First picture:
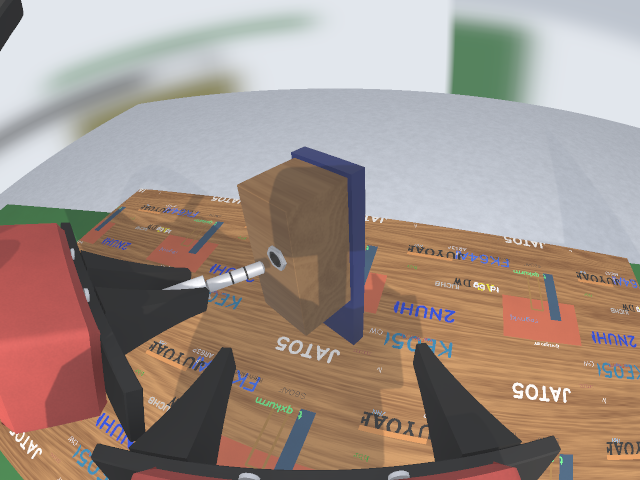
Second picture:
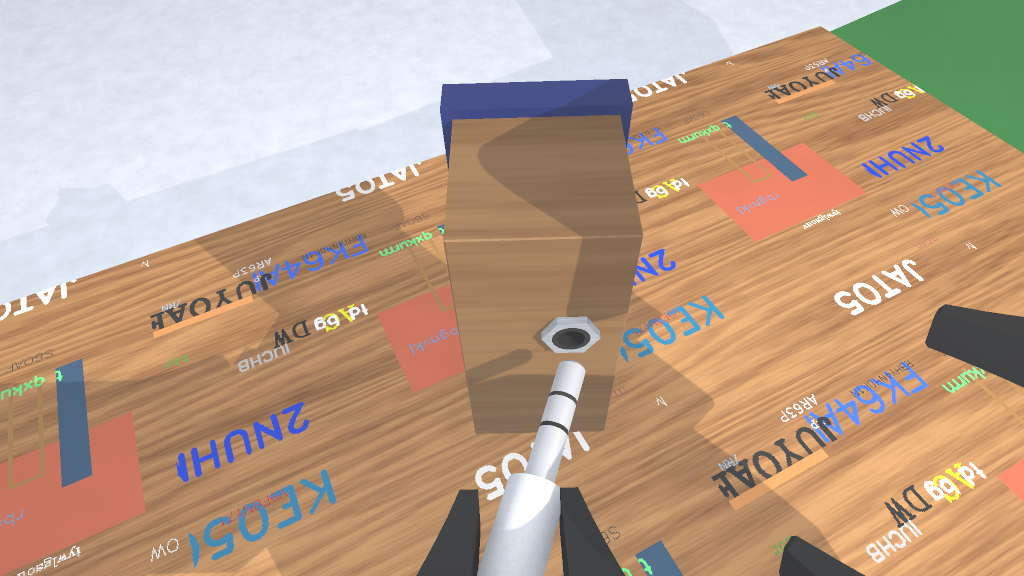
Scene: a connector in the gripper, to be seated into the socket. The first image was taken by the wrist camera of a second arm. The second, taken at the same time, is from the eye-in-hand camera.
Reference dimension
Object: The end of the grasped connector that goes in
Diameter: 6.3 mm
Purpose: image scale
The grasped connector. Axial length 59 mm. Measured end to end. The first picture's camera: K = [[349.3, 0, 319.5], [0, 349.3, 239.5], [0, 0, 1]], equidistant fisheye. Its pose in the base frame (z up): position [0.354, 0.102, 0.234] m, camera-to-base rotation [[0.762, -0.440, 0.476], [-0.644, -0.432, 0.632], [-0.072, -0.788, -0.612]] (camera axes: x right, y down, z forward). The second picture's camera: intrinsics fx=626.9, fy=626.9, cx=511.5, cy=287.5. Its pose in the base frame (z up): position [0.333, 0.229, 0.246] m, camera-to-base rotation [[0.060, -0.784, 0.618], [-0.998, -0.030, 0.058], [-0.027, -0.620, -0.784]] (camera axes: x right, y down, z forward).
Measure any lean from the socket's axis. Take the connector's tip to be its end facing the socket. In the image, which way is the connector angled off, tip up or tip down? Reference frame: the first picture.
Tip down
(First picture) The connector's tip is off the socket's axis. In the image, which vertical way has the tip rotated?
Down
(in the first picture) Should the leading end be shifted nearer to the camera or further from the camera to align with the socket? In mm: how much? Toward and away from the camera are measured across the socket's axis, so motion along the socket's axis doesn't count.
0.0 mm
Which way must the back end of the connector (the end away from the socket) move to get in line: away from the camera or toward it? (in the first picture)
Toward it
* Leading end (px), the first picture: [263, 266]
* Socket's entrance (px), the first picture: [275, 259]
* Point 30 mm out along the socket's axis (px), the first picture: [226, 290]
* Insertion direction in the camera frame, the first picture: [0.71, -0.47, 0.52]
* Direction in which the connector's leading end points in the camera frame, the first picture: [0.90, -0.32, 0.31]
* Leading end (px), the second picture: [573, 365]
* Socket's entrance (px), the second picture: [571, 338]
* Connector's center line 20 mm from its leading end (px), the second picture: [549, 443]
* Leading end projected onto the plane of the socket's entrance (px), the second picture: [570, 338]
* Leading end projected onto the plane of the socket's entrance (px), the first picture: [274, 259]
